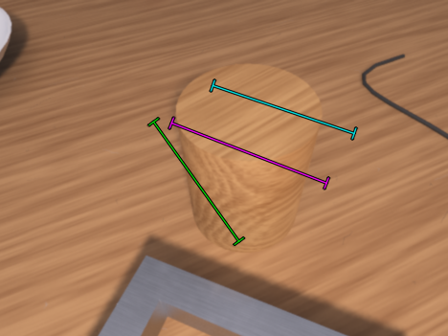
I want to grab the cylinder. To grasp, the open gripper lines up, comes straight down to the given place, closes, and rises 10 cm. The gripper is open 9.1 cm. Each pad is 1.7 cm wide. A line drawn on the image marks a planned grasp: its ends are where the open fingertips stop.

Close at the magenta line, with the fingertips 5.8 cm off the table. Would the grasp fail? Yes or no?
No
